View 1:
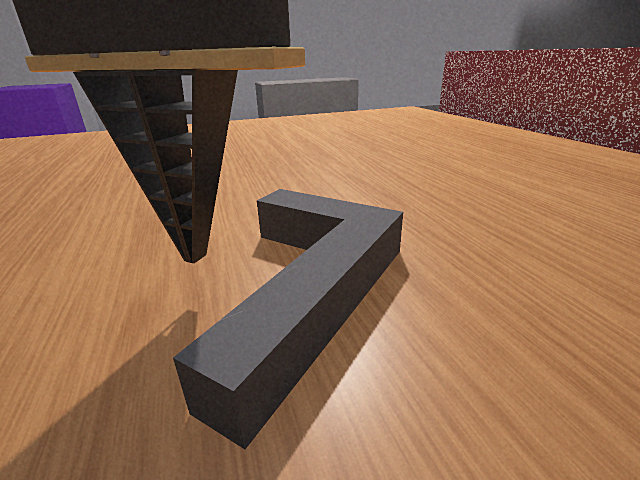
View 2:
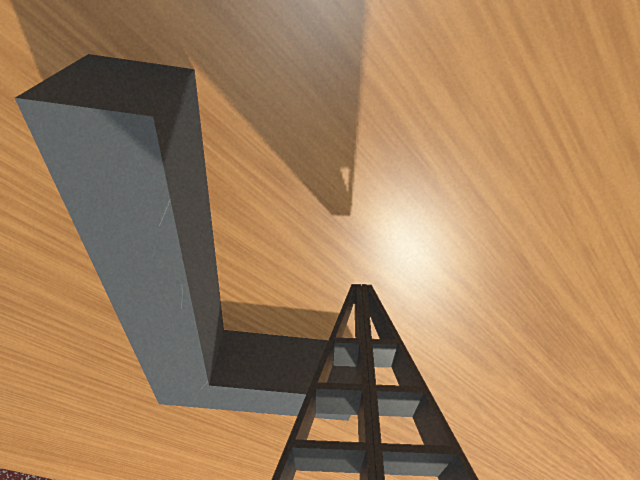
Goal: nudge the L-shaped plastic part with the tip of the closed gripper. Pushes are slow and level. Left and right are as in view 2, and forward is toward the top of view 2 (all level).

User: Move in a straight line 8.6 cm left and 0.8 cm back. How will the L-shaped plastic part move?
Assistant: It slides, and turns counterclockwise by about 30° (seen from above).

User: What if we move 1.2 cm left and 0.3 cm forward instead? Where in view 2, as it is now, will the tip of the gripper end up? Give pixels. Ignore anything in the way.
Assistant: [321, 285]
